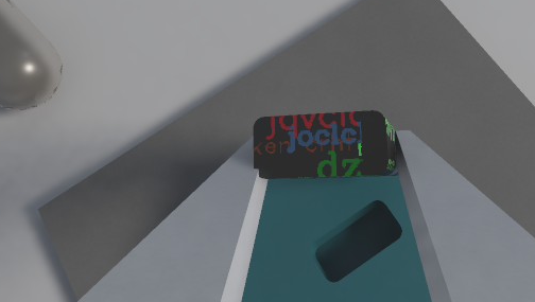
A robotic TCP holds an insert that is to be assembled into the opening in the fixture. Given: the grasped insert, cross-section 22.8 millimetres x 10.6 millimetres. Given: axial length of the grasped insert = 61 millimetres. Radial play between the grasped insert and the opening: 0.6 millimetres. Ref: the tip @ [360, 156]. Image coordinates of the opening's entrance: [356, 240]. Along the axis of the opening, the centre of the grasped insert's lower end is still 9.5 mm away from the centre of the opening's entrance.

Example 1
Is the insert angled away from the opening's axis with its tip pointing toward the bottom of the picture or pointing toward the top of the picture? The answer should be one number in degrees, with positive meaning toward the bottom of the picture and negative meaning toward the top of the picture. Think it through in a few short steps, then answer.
Tip at [360, 156]
50 mm back along its center line: [329, 147]
If it were straight, that would be at [350, 94]
The difference has a component of 50.4 px toward the bottom of the picture
At about 5.13 px/mm, that's 50.4 / 5.13 = 9.8 mm
Its top leans asin(9.8 / 50) = 11° that way, so its tip points toward the top of the picture
=> -11

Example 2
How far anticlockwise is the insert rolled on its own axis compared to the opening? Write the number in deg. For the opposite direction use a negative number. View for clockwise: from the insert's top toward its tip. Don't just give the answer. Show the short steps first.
Across its tip, its midline runs from [359, 136] to [361, 176]
Matched to the opening, that would run from [348, 140] to [372, 173]
So it's rolled about 33° clockwise
=> -33

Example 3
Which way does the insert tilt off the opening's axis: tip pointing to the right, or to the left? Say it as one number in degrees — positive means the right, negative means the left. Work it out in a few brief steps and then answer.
Tip at [360, 156]
50 mm back along its center line: [329, 147]
If it were straight, that would be at [350, 94]
The difference has a component of 22.6 px to the left
At about 5.34 px/mm, that's 22.6 / 5.34 = 4.2 mm
Its top leans asin(4.2 / 50) = 5° that way, so its tip points to the right
=> 5

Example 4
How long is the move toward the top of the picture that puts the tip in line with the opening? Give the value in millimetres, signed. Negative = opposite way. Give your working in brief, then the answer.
Tip at [360, 156], opening at [356, 240]
Gap along the axis ≈ 9.5 mm
Pushed straight in, it lands at [361, 164]
Its miss has a component of 75.7 px toward the top of the picture
Scale that way ≈ 3.72 px/mm
Offset = 75.7 / 3.72 = 20.3 mm
=> -20.3

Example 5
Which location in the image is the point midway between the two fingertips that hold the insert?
[332, 146]

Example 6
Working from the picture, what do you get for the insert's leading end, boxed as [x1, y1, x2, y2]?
[316, 134, 405, 178]

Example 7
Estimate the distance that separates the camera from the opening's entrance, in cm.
16.9 cm

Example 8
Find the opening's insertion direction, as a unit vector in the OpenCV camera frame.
[0.13, 0.39, 0.91]

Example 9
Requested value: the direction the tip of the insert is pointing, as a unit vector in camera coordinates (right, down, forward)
[0.21, 0.19, 0.96]
